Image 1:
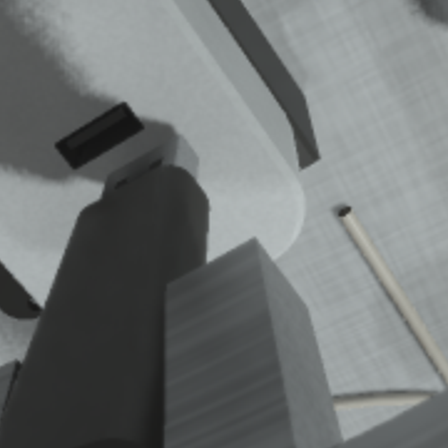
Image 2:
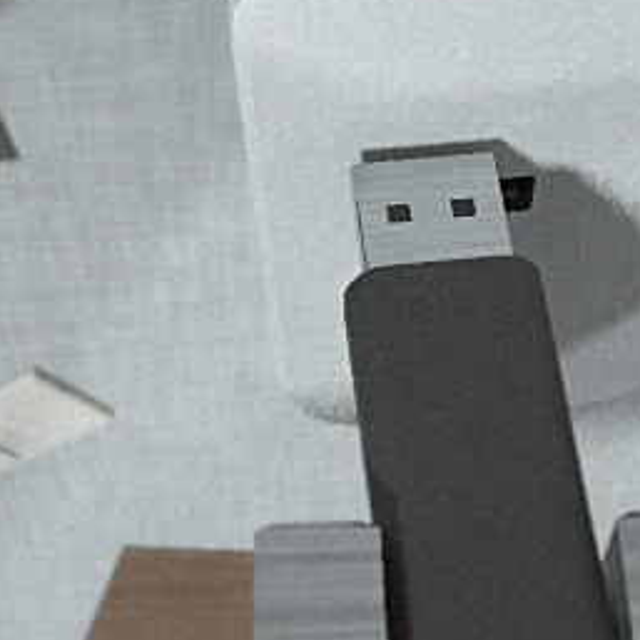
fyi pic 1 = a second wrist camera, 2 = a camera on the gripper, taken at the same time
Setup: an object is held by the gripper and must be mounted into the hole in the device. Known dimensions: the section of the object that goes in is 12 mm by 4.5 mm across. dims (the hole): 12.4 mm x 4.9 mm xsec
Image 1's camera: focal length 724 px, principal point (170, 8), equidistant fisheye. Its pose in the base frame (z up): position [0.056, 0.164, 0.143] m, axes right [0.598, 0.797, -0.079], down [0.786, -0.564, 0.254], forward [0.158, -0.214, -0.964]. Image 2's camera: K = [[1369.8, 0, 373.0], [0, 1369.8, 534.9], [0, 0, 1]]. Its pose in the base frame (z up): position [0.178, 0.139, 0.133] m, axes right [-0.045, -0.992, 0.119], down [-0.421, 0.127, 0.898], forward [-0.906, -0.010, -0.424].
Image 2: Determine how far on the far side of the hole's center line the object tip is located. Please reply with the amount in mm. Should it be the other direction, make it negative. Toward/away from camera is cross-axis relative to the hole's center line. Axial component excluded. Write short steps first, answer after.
Image 2: leading end at (420, 173), hole at (465, 199)
Image 1: leading end at (153, 166), hole at (98, 136)
Let g be the gap along the axis, d the offset away from image 2's camera, and s the offset to the right in image 2
s ≈ -3.4 mm
In image 2 it looks -2.8 mm out along the axis: 0.79 g + 0.62 d + 0.01 s = -2.8
In image 1 it looks 8.2 mm across the axis (right is positive): -0.91 d - 0.41 s = 8.2
Solving: g = 2.4 mm, d = -7.5 mm
Final answer: -7.5

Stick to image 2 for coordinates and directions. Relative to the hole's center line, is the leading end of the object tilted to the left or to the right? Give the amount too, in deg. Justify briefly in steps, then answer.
Leading end at (420, 173)
30 mm back along its center line: (474, 488)
If it were straight, that would be at (474, 488)
The difference has a component of 0.0 px to the left
At about 13.36 px/mm, that's 0.0 / 13.36 = 0.0 mm
Its tail end leans asin(0.0 / 30) = 0° that way
Final answer: 0°

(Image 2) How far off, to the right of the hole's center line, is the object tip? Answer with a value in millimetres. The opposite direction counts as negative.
-3.4
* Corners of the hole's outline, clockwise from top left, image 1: (52, 144), (124, 99), (146, 128), (73, 171)
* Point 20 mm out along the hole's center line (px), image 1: (67, 211)
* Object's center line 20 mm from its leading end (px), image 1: (134, 250)
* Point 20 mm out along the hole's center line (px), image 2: (500, 389)
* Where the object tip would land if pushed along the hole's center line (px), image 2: (417, 153)
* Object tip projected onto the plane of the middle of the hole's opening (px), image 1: (154, 159)
